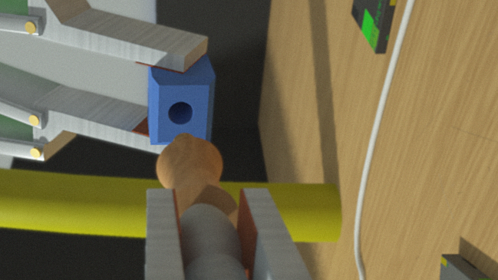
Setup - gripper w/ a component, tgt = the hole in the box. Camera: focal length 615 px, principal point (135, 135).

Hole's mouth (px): (180, 113)
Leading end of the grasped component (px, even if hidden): (183, 141)
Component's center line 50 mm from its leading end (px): (201, 223)
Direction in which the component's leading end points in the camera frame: [-0.02, -0.39, 0.92]
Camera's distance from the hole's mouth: 20.8 cm
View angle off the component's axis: 24°
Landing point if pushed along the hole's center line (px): (179, 122)
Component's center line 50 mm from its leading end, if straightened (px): (205, 238)
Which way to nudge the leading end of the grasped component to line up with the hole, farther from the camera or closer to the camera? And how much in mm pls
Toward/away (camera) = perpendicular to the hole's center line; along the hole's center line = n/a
Closer, 3.5 mm
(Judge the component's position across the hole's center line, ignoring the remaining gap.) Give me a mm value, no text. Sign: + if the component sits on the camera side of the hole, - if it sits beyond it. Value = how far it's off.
-3.5
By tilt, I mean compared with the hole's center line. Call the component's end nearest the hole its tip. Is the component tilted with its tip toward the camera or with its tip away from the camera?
It's tilted 5° with its tip away from the camera.
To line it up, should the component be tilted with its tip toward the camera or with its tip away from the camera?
Tilt it 5° with its tip toward the camera.
